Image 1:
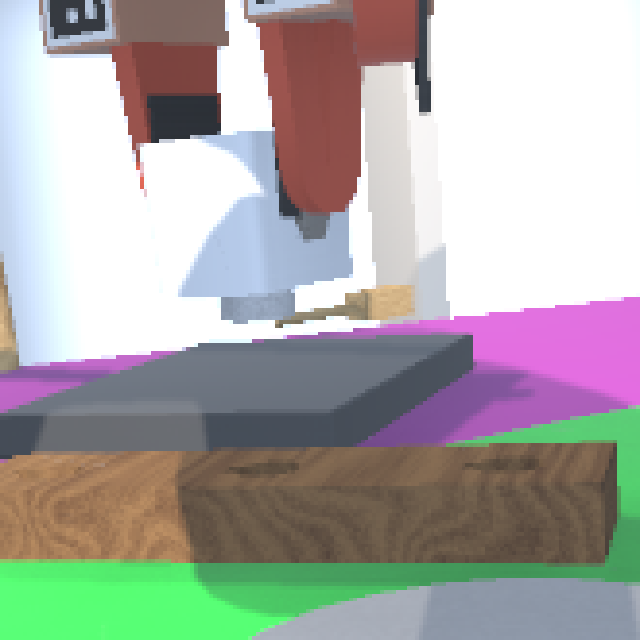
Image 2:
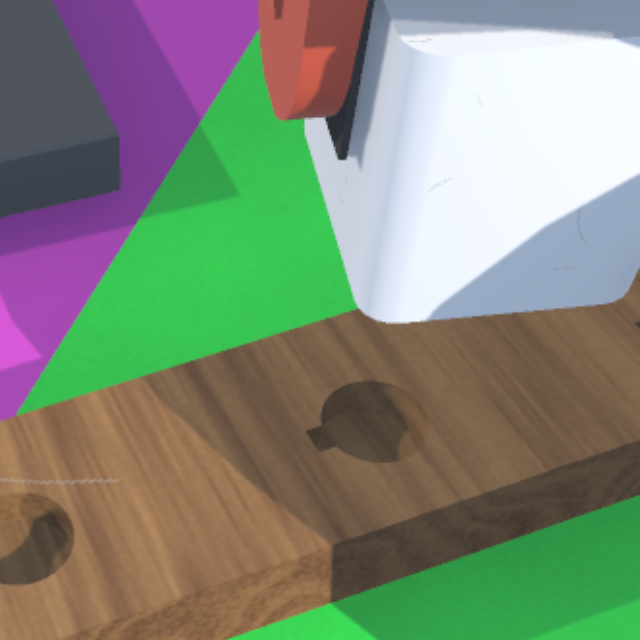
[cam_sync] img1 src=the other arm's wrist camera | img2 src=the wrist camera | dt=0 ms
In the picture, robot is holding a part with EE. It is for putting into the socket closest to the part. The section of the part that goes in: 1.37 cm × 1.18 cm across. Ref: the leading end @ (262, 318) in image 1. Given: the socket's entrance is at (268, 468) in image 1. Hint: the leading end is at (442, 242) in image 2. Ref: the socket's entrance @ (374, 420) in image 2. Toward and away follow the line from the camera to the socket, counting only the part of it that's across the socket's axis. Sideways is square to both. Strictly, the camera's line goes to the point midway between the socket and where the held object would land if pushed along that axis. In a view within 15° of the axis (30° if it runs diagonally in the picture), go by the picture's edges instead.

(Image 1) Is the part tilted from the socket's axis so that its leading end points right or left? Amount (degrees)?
right, 1°

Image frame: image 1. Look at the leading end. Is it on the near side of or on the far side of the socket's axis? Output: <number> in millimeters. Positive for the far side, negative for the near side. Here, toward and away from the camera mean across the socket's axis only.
-1.4

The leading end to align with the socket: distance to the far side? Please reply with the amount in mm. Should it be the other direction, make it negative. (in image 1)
1.4

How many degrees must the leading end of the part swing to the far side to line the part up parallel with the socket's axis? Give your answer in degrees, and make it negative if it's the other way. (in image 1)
1

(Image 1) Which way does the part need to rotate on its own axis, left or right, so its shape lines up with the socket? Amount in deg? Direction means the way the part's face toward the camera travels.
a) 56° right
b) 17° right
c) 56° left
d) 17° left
b
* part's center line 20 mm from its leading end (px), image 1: (250, 202)
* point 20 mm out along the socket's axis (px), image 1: (257, 357)
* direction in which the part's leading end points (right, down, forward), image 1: [0.10, 0.98, 0.18]
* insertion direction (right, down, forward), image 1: [0.08, 0.98, 0.20]
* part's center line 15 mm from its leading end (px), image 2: (475, 108)
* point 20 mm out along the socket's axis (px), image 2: (407, 294)
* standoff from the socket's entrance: 26.9 mm
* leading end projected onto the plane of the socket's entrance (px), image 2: (393, 421)
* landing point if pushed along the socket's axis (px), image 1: (276, 469)
